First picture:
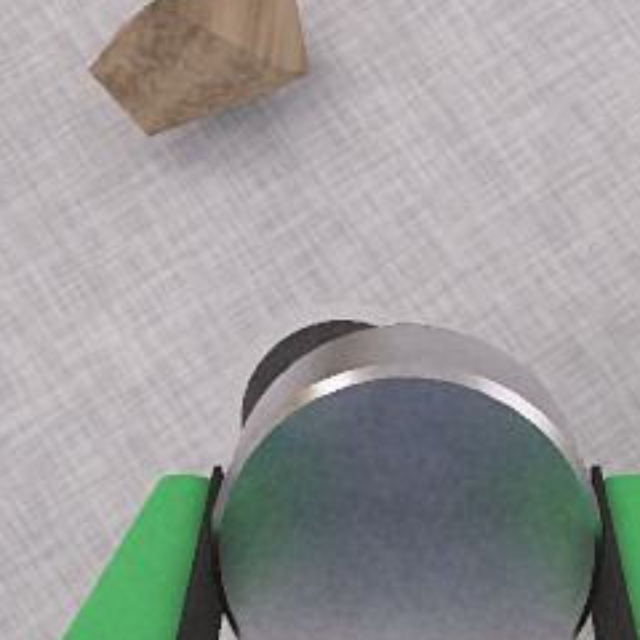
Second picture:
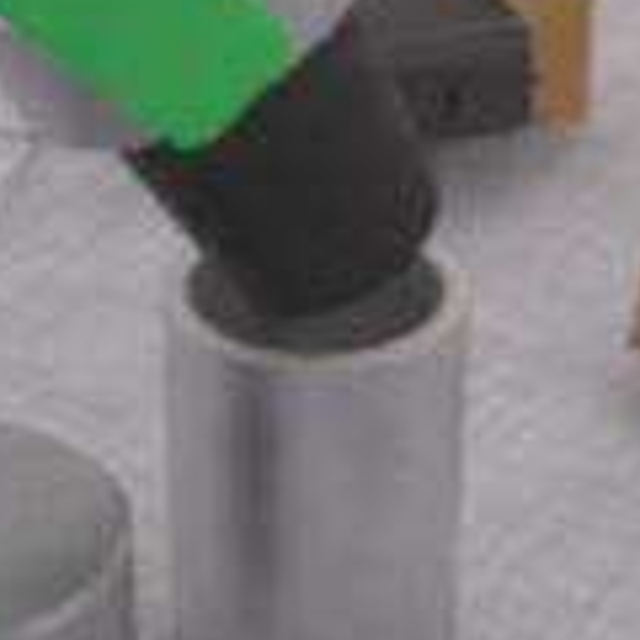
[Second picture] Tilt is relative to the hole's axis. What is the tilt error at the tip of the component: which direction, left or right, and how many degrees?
Right, 27°

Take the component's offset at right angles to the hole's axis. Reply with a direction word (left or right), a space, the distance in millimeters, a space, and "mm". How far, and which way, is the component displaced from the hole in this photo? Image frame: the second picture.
right 2.0 mm

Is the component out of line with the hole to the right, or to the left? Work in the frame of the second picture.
right

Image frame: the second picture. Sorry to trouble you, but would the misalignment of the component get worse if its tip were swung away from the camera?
Yes

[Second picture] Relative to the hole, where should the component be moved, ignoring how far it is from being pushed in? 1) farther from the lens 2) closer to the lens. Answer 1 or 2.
1
